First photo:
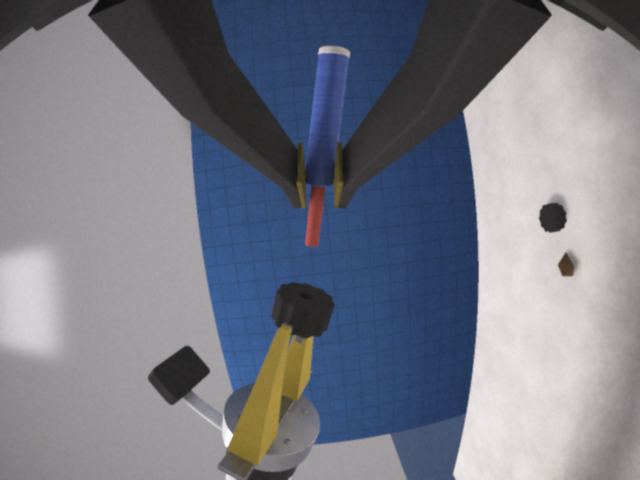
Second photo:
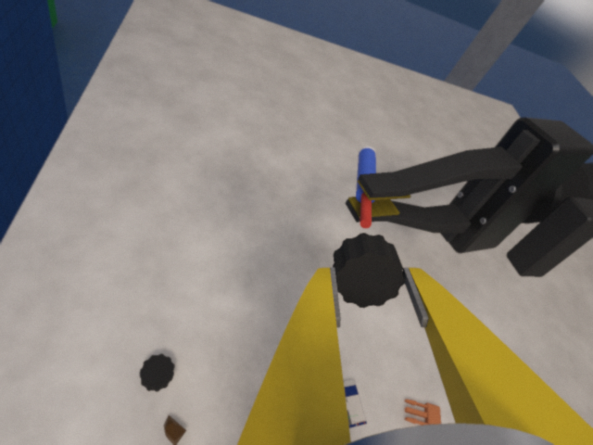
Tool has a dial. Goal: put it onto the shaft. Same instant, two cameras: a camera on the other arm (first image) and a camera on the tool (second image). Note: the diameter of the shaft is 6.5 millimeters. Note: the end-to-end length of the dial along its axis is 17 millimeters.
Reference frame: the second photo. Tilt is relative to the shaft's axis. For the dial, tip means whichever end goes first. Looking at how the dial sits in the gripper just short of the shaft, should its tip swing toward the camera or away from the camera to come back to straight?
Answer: Its tip should swing 5° toward the camera.
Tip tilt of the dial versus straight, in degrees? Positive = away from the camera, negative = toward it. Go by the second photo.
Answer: +5°
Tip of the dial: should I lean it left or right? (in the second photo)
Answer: Right.
